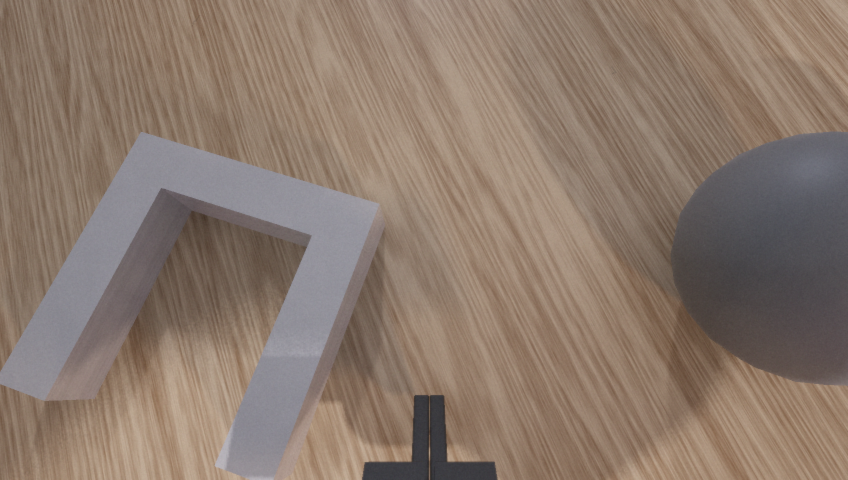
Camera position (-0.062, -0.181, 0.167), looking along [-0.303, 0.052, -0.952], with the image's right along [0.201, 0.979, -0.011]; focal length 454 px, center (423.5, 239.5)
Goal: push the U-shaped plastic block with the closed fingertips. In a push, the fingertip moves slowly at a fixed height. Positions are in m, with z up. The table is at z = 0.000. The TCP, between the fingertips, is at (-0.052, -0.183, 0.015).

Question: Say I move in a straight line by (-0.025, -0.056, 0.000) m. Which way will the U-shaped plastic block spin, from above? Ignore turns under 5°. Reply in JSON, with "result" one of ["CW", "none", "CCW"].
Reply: {"result": "CW"}
